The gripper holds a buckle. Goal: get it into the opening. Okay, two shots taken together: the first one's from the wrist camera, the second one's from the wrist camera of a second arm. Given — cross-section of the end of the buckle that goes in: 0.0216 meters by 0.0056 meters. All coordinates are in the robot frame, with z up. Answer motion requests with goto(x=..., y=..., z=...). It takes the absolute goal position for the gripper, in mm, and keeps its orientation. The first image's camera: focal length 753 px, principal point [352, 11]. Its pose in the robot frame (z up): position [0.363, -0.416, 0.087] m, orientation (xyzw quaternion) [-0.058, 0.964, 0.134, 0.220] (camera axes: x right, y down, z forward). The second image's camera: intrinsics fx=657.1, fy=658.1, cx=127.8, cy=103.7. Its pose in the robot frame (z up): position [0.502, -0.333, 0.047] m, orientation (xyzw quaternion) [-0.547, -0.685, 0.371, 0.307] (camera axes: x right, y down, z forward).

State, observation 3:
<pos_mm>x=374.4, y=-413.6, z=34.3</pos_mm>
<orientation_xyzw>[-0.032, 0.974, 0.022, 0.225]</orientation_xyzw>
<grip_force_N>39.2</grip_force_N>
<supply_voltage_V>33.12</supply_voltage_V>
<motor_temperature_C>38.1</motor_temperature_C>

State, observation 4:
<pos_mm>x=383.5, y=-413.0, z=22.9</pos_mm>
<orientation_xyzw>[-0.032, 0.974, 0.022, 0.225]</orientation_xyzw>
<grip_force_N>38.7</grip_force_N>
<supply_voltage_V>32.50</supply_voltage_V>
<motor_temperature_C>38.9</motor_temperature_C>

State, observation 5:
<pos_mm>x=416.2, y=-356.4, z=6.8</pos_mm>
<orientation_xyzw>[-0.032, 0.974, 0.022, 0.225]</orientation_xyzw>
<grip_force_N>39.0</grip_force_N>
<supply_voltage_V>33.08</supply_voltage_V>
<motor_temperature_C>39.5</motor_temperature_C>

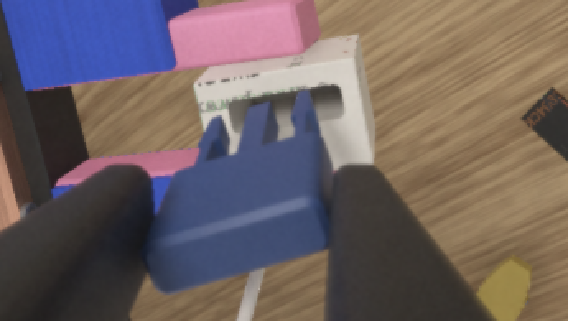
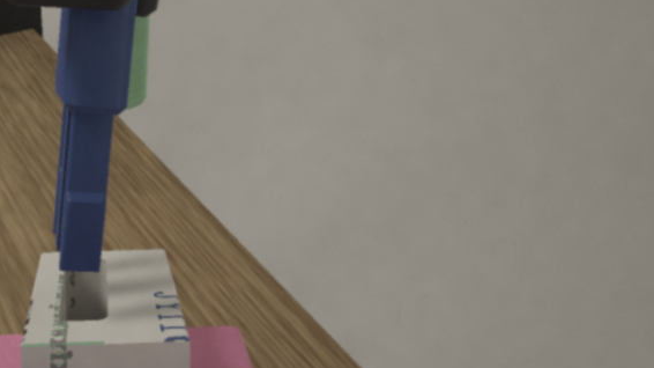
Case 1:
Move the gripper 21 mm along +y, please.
goto(x=416.2, y=-335.4, z=6.8)
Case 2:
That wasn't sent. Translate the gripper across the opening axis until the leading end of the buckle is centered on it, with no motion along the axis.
goto(x=413.1, y=-355.8, z=5.6)
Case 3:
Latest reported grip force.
39.0 N
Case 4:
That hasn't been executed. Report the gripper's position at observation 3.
x=374.4, y=-413.6, z=34.3
